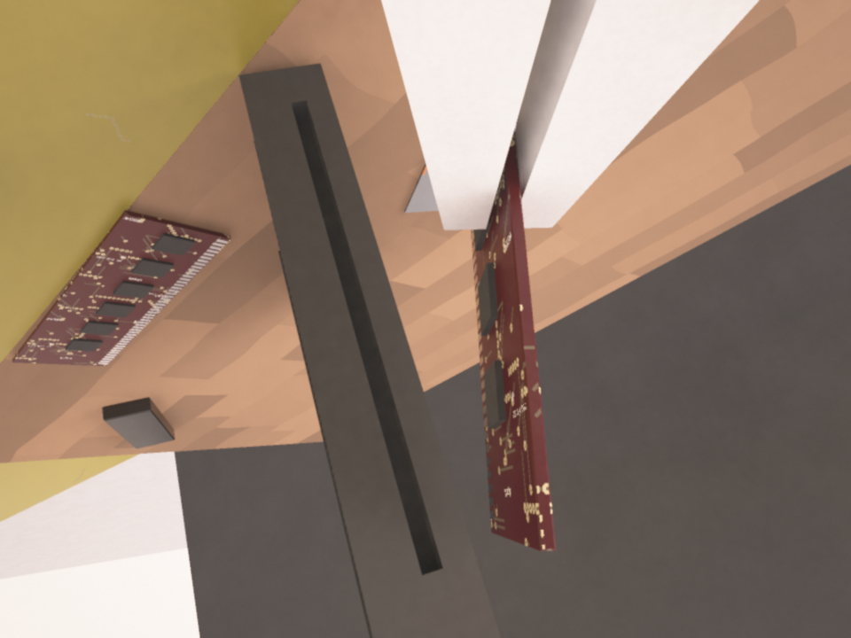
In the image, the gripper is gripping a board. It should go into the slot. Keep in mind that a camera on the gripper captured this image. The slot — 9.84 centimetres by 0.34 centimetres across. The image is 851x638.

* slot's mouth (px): [354, 297]
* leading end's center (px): [476, 245]
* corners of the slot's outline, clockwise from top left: [291, 105], [307, 103], [441, 563], [420, 570]
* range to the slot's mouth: 10.7 cm
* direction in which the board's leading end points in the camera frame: [-0.04, 0.29, 0.95]
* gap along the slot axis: 10.1 mm
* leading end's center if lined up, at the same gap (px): [353, 271]
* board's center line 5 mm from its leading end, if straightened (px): [481, 229]
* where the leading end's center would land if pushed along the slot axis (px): [467, 272]
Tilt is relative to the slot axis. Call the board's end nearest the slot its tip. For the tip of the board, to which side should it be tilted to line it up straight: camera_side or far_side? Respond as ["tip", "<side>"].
["tip", "camera_side"]
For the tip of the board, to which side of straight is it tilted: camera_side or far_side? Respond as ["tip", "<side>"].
["tip", "far_side"]
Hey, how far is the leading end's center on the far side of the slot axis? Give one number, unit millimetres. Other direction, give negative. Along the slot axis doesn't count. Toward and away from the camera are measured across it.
9.1
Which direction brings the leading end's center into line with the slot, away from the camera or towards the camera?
towards
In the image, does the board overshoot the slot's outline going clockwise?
Yes.
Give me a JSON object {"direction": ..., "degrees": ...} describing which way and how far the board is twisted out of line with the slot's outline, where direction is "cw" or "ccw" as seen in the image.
{"direction": "cw", "degrees": 14}
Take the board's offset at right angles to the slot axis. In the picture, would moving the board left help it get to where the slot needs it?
Yes
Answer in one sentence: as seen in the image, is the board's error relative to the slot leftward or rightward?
Its error is rightward.
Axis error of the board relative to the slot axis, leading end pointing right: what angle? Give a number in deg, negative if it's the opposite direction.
2
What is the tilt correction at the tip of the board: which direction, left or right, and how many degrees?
Left, 2°
